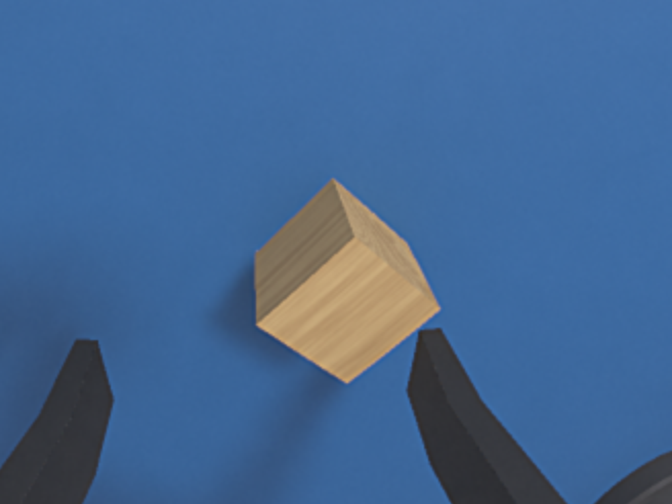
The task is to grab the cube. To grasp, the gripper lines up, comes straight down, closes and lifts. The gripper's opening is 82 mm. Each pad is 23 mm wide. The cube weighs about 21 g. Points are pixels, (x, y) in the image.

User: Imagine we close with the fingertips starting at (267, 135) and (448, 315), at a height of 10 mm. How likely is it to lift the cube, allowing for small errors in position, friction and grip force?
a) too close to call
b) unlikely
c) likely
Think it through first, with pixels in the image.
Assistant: Way in: clear.
The fingers overlap it by 23 mm from their tips.
Width at the pads: 33 mm
Once gripped, the pads press on it head-on.
Weight: about 21 g
Center of mass: (340, 280), 12 mm horizontally from the middle of where it's gripped
The pads can hold that.
Answer: c
